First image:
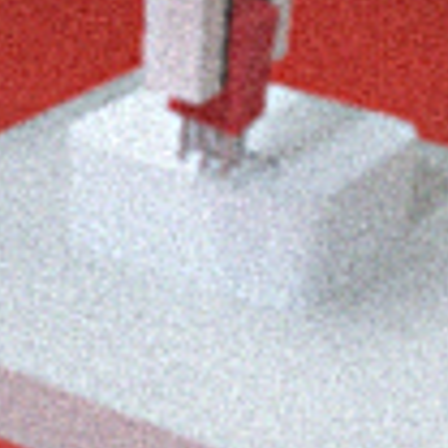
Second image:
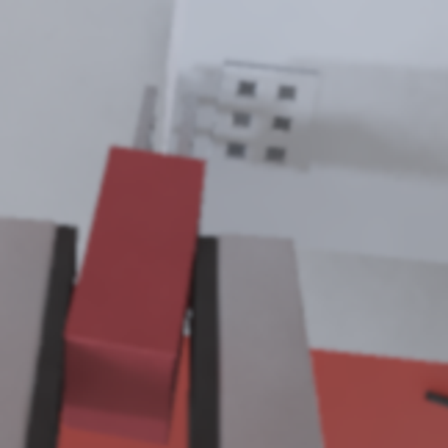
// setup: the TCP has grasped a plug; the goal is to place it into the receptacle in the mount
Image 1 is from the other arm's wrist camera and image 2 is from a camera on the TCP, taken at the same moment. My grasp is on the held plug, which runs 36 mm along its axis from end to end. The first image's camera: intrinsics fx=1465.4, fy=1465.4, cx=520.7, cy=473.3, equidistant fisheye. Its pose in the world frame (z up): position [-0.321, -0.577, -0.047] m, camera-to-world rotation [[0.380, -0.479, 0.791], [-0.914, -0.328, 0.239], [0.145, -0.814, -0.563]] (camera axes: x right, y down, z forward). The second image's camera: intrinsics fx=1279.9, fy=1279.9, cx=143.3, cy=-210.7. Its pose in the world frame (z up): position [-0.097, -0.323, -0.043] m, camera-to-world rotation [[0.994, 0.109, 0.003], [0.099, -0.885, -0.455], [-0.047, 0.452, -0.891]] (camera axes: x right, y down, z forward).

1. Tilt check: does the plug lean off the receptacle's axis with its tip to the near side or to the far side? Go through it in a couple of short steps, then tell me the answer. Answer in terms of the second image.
Tip at [169, 121]
30 mm back along its center line: [128, 337]
If it were straight, that would be at [161, 319]
The difference has a component of 22.6 px to the far side
At about 6.73 px/mm, that's 22.6 / 6.73 = 3.4 mm
Its back end leans asin(3.4 / 30) = 7° that way, so its tip points to the near side
Final answer: Near side

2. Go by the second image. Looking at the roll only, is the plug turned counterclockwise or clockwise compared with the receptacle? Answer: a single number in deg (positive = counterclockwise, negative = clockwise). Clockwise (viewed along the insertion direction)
3

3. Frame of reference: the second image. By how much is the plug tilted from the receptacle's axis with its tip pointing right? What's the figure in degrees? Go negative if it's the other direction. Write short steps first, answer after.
Tip at [169, 121]
30 mm back along its center line: [128, 337]
If it were straight, that would be at [161, 319]
The difference has a component of 34.3 px left
At about 9.56 px/mm, that's 34.3 / 9.56 = 3.6 mm
Its back end leans asin(3.6 / 30) = 7° that way, so its tip points right
Final answer: 7

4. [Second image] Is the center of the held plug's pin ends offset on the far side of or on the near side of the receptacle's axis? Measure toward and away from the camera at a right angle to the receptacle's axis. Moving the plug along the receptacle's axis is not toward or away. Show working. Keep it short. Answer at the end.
The second image: tip at [169, 121], receptacle at [262, 123]
The first image: tip at [209, 163], receptacle at [245, 159]
Let g be the gap along the axis, d the offset away from the second image's camera, and s the offset to the right in the second image
s ≈ -11.6 mm
In the second image it looks -0.6 mm out along the axis: 0.66 g + 0.75 d + 0.04 s = -0.6
In the first image it looks -1.1 mm out along the axis: 0.92 g - 0.16 d + 0.36 s = -1.1
Solving: g = 2.9 mm, d = -2.7 mm
Final answer: Near side

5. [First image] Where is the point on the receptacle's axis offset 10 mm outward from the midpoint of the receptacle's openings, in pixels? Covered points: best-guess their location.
[248, 115]

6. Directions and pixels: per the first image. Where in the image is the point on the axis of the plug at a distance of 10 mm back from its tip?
[214, 121]

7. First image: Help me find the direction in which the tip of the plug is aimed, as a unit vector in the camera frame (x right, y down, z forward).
[-0.22, 0.71, 0.67]

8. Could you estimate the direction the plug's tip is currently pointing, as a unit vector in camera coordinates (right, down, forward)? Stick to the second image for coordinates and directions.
[0.16, -0.55, 0.82]

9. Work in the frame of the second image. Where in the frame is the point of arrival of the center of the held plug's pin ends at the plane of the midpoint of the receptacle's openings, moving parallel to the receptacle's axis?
[170, 105]

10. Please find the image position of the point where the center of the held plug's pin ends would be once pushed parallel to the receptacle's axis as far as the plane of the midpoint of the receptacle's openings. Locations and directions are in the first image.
[209, 176]

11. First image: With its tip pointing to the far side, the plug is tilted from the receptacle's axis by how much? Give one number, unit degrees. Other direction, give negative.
9

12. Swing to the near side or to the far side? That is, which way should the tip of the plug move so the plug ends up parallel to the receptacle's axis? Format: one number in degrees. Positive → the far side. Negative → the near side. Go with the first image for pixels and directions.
-9
